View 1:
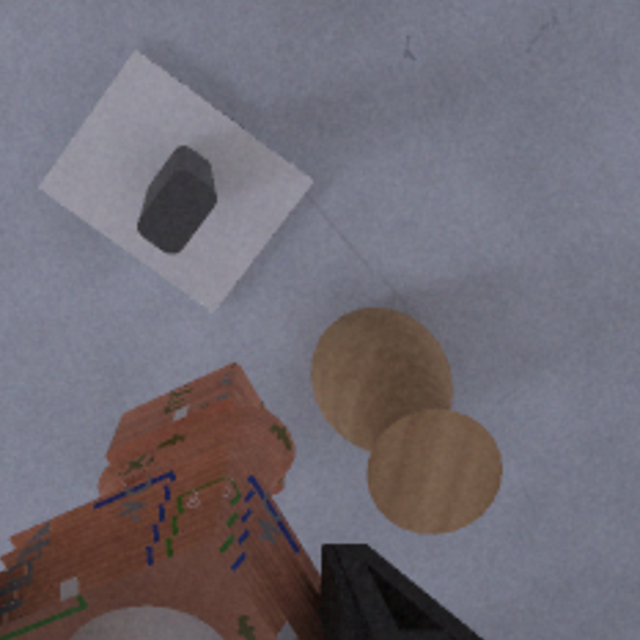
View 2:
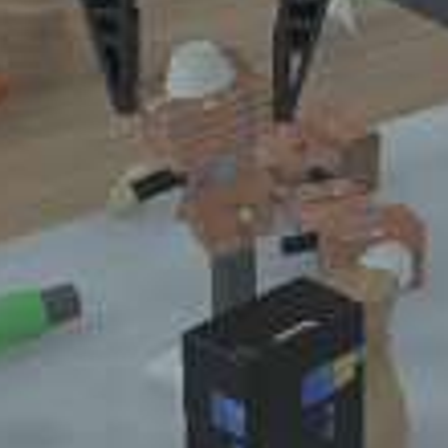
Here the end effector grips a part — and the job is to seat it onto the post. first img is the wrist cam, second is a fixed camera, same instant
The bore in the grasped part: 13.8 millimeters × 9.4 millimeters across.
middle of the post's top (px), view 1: [177, 212]
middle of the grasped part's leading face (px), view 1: [203, 430]
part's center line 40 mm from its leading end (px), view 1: [159, 616]
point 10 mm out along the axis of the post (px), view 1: [176, 223]
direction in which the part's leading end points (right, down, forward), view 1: [0.16, -0.35, 0.92]
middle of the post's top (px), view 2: [232, 248]
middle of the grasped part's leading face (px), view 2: [232, 232]
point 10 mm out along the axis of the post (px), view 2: [231, 217]
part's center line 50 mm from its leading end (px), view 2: [198, 75]
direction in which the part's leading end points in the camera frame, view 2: [0.14, 0.82, 0.56]
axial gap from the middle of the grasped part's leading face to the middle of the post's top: 19.8 mm
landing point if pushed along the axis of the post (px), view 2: [234, 296]
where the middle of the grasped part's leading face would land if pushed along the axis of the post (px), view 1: [202, 386]
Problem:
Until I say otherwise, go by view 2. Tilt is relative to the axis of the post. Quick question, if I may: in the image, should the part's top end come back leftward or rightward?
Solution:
It should come back 9° rightward.
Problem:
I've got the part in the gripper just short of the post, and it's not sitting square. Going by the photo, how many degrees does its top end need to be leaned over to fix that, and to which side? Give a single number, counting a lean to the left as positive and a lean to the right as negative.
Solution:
-9°
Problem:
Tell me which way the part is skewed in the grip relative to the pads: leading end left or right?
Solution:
right
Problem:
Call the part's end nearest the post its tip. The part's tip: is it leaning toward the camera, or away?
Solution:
away
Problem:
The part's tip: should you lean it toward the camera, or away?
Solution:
toward
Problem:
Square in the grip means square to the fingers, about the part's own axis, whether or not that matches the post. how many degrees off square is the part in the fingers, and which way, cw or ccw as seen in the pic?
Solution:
31° ccw
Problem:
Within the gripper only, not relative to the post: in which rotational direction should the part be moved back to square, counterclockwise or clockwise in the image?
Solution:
Clockwise
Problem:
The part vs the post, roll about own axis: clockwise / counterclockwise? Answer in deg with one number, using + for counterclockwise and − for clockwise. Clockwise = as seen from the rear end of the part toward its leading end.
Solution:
-24
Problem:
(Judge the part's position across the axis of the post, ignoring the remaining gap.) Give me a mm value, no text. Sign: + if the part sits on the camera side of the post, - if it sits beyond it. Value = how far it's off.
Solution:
28.9
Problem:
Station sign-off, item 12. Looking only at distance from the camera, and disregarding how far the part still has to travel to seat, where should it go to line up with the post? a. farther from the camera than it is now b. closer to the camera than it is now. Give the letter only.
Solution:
a
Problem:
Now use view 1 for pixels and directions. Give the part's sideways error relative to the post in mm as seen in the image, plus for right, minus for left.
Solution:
+4.2 mm
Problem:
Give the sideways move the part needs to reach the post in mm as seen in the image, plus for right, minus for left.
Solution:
-4.2 mm
